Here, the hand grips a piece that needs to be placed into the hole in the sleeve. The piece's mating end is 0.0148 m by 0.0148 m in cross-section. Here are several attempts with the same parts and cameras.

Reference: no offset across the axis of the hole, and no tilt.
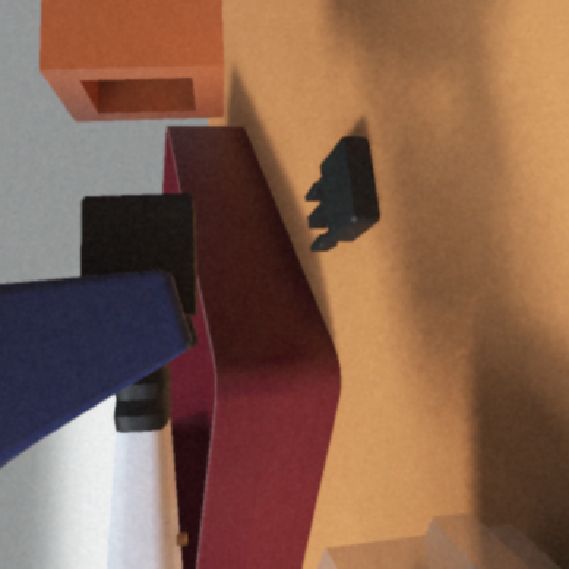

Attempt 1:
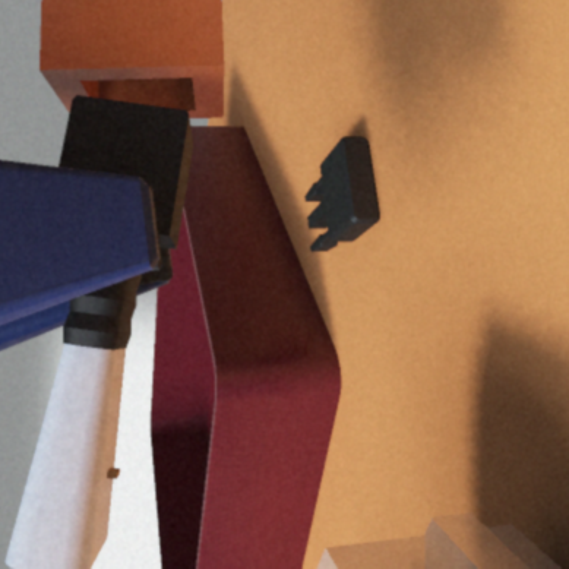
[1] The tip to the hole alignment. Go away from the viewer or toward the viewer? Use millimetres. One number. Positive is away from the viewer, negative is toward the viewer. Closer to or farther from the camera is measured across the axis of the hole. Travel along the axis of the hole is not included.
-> 9

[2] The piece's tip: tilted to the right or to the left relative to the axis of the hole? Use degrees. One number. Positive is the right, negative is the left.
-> 10
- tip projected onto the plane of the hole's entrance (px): [138, 76]
